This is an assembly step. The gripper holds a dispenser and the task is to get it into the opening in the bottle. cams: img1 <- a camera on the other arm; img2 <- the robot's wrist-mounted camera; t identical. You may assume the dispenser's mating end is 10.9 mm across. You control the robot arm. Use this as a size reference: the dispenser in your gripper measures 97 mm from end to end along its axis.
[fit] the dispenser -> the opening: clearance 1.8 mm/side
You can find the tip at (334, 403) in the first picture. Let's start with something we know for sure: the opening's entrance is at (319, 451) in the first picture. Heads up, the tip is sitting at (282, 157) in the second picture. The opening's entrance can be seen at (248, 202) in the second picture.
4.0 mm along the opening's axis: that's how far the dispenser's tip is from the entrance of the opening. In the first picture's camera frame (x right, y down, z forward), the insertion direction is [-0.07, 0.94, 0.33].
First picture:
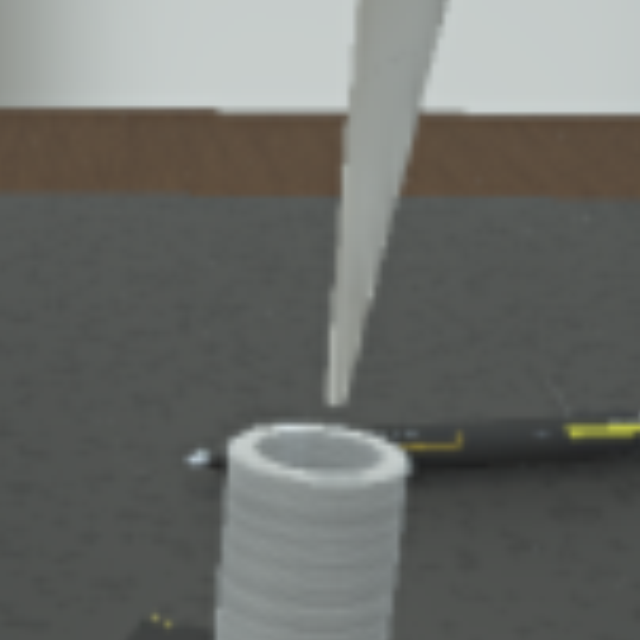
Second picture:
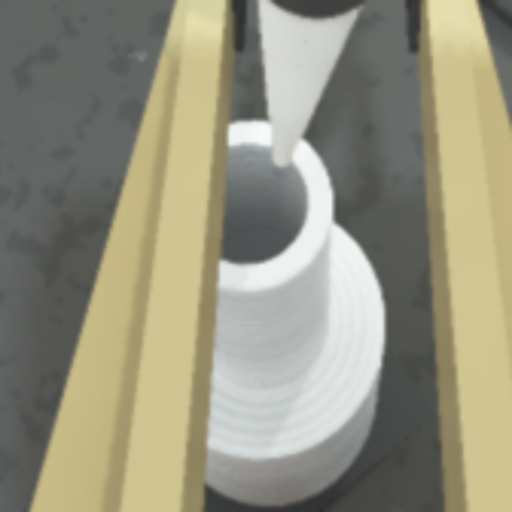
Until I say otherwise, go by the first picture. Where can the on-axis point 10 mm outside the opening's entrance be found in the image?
(327, 363)
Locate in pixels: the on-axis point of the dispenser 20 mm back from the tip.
(364, 227)
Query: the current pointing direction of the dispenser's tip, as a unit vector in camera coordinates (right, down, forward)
[-0.14, 0.94, 0.30]
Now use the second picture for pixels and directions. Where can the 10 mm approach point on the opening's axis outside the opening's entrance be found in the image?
(244, 174)
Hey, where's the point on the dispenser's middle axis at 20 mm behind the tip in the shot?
(292, 94)
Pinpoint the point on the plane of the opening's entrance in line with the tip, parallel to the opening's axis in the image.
(282, 168)
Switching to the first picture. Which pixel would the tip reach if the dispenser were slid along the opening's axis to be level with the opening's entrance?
(331, 437)
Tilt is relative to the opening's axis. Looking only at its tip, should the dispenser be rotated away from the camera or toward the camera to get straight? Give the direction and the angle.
Away from the camera, 2°
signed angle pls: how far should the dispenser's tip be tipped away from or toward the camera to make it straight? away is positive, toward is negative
+2°
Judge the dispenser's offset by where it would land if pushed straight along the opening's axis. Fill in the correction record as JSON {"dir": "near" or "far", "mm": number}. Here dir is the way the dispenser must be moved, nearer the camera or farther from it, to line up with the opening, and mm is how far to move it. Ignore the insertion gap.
{"dir": "near", "mm": 5.6}
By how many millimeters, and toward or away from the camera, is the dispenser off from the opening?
5.6 mm away from the camera.
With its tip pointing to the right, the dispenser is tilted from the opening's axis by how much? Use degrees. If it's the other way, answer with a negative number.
-4
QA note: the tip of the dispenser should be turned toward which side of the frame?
Right
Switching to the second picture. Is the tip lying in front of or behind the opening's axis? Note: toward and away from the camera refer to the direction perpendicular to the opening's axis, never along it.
behind
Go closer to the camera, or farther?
Closer.
